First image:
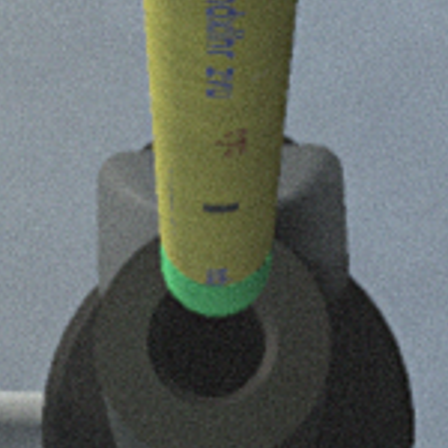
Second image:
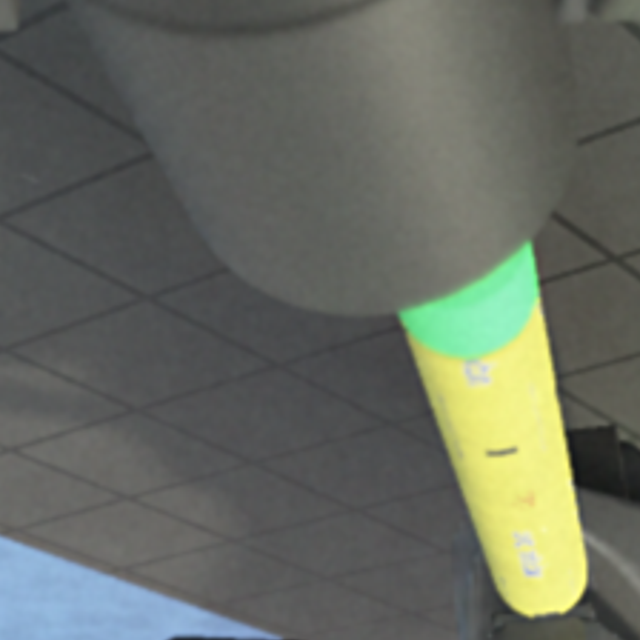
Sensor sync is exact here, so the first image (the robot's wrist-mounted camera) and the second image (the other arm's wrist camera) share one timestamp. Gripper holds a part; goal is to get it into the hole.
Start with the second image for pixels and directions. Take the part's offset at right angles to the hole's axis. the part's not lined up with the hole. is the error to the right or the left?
to the right

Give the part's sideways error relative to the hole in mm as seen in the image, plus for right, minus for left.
+3 mm

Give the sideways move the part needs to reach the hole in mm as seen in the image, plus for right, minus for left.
-3 mm
